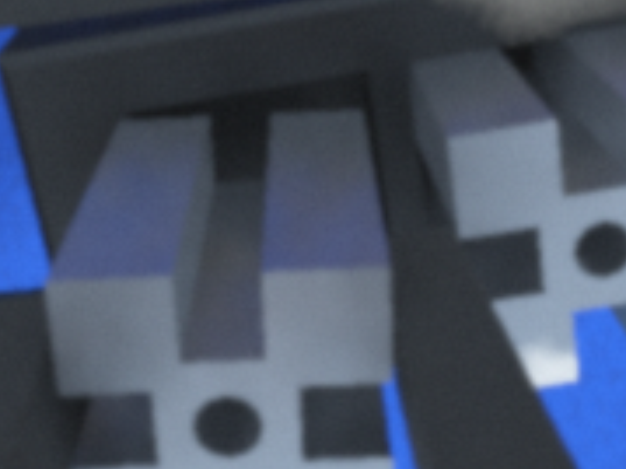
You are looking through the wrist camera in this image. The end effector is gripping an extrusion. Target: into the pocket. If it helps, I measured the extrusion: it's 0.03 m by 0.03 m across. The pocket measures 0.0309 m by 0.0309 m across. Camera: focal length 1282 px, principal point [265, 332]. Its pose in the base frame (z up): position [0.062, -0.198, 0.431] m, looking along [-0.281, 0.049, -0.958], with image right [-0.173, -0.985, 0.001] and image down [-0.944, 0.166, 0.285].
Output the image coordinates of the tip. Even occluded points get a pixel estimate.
[247, 230]
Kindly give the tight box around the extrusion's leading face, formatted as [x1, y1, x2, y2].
[120, 110, 367, 340]
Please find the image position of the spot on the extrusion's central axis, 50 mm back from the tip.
[229, 413]
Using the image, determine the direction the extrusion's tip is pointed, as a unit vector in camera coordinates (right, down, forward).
[0.02, -0.41, 0.91]
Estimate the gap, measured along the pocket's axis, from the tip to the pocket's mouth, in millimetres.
4 mm
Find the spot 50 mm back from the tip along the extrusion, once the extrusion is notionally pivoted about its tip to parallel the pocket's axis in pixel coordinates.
[247, 413]
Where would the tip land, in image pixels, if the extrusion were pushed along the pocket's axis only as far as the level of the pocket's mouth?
[247, 219]
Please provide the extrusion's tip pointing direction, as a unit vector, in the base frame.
[0.13, -0.05, -0.99]
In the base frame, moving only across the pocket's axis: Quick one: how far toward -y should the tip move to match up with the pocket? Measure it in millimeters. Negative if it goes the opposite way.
3
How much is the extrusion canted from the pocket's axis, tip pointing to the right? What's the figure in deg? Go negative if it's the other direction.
2.0
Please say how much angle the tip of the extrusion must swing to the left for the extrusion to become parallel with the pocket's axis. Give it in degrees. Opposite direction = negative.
2.0
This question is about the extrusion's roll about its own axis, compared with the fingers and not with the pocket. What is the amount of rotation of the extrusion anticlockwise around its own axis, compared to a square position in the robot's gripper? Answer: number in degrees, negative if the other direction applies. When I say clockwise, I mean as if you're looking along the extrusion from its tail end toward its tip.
-6.5
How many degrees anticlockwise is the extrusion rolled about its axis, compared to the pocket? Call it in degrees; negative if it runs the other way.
-6.8
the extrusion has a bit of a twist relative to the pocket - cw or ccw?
cw
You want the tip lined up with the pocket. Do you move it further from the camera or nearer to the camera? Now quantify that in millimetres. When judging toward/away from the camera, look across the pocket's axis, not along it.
nearer, 2 mm
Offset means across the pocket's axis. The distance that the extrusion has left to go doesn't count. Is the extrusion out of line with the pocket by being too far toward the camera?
No
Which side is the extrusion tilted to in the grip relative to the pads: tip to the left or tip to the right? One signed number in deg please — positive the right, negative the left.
2.0
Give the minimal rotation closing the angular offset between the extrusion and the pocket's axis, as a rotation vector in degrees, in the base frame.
[2, 0, 0]
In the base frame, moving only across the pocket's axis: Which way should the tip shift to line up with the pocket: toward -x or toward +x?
+x
